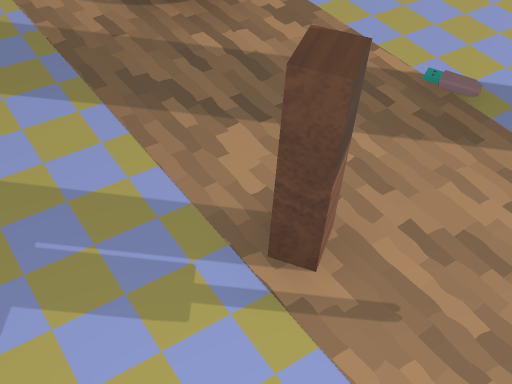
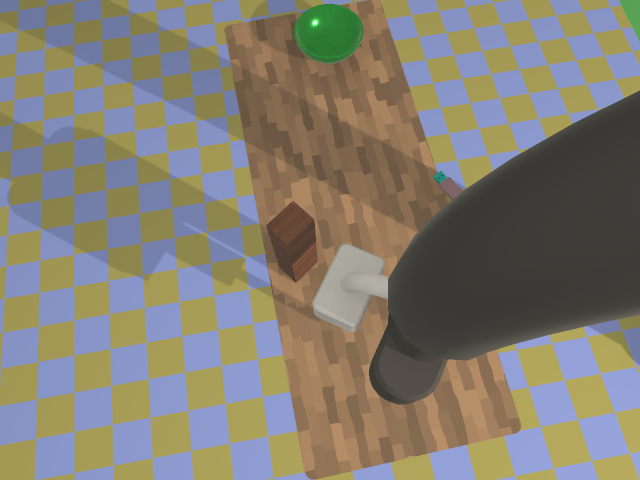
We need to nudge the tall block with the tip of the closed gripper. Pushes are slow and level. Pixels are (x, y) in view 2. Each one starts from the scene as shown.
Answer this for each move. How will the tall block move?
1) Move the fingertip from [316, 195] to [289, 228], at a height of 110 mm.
It starts to tip over.
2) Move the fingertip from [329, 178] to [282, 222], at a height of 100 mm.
It starts to tip over.
